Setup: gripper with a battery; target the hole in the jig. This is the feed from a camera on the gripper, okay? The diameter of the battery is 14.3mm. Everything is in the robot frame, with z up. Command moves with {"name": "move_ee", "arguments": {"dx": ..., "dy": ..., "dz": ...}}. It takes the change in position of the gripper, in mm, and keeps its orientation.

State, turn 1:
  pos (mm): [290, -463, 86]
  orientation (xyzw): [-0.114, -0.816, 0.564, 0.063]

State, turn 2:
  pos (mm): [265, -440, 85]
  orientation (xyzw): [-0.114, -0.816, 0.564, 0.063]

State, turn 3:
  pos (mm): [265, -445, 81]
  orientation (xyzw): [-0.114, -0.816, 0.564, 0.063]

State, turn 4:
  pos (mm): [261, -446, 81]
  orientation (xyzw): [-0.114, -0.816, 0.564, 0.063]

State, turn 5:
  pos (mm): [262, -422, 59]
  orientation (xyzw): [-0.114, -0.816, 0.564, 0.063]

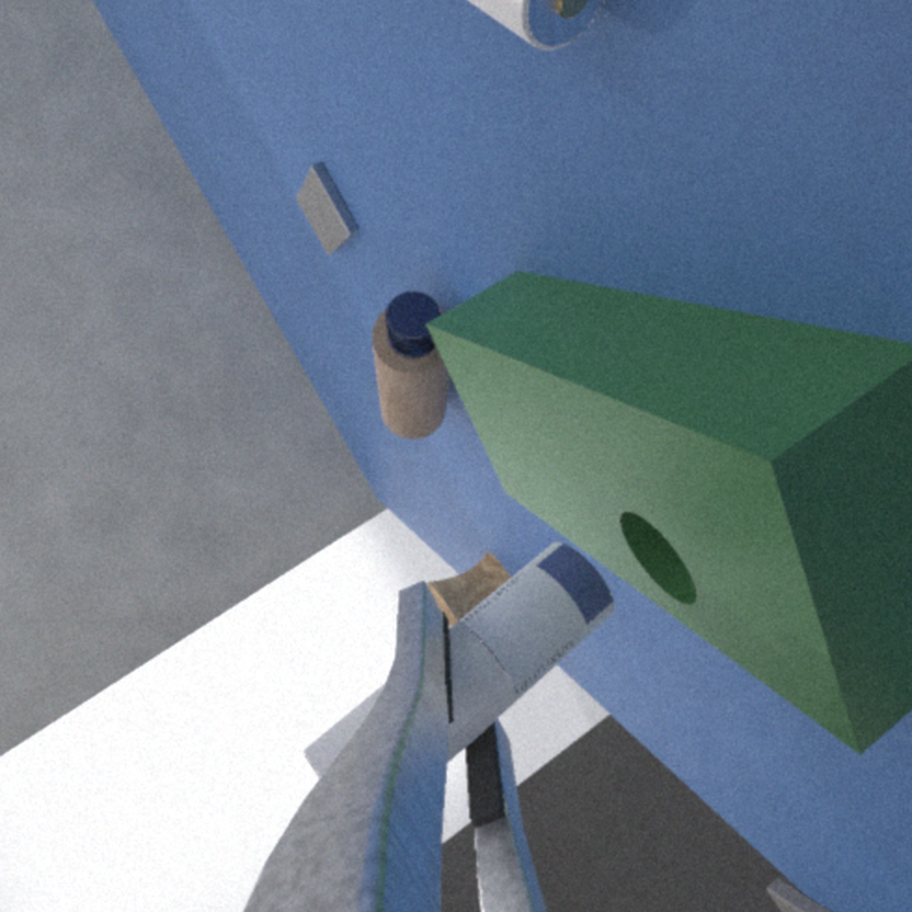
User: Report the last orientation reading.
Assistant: [-0.114, -0.816, 0.564, 0.063]
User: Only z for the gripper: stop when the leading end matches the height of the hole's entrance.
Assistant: {"name": "move_ee", "arguments": {"dx": 0, "dy": 0, "dz": -10}}
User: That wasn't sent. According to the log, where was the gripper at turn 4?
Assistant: [261, -446, 81]
